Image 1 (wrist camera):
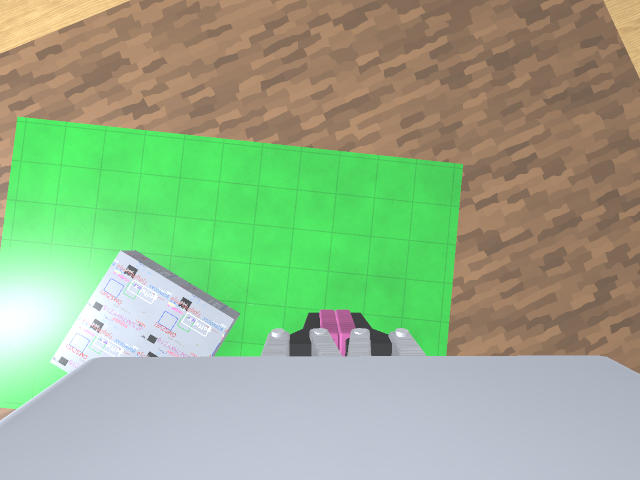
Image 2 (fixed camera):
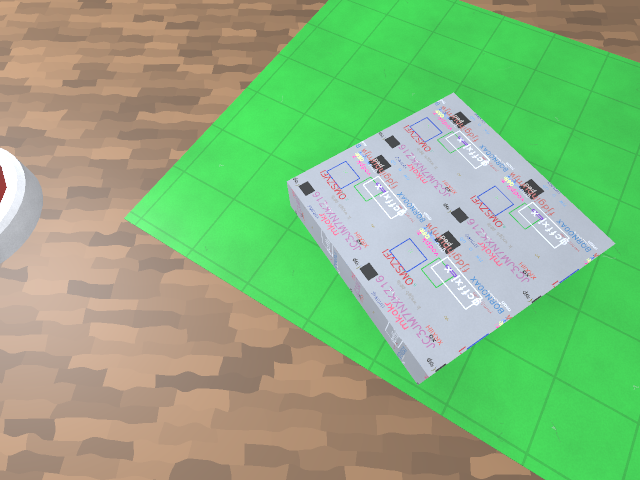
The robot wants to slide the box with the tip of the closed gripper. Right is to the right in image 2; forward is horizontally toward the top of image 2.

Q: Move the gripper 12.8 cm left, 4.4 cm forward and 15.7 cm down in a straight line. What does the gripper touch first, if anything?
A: Nothing
